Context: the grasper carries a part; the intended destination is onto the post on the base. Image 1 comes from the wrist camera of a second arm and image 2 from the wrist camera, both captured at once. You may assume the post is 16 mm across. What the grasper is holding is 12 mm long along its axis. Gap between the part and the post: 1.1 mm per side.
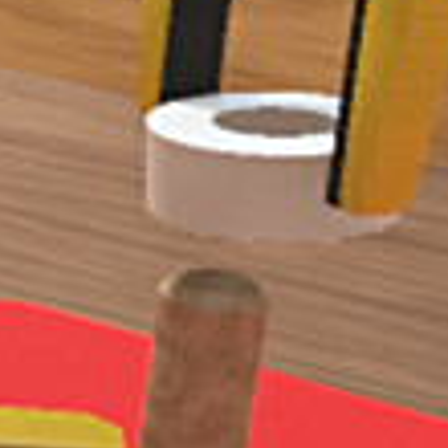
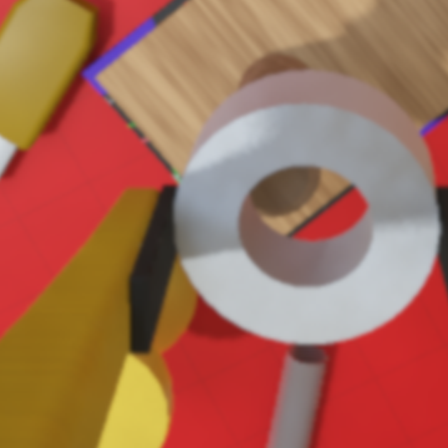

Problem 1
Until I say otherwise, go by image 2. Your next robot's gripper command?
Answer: Swing the part's tail end 3.0 degrees right and 5.9 degrees closer to the camera, pivoting on its leading end. Move the part 6.1 mm left and 3.6 mm farther from the camera. Then push it straight on.
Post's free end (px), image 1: (215, 281)
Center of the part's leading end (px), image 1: (273, 207)
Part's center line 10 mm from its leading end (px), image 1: (275, 138)
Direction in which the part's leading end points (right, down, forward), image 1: [-0.03, 0.96, 0.28]
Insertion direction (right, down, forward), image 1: [-0.14, 0.95, 0.26]
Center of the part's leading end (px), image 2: (310, 184)
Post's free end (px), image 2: (270, 174)
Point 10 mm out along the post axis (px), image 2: (268, 199)
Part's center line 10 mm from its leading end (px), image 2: (306, 218)
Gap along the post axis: 12.7 mm
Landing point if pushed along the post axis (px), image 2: (310, 154)
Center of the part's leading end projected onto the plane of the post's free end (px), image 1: (261, 293)
